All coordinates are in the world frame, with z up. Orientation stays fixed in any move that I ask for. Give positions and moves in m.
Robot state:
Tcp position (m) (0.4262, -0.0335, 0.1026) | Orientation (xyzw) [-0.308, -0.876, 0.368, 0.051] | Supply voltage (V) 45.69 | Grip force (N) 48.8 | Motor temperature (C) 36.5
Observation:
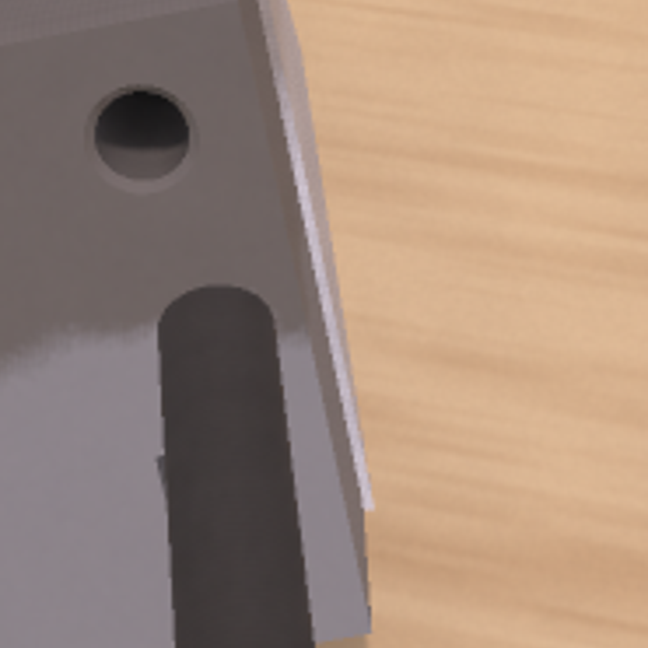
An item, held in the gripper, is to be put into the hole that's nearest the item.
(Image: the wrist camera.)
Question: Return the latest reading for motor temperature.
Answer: 36.5 C
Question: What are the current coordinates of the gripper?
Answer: (0.4262, -0.0335, 0.1026)
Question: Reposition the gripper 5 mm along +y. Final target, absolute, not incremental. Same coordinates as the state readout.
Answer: (0.4262, -0.0285, 0.1026)
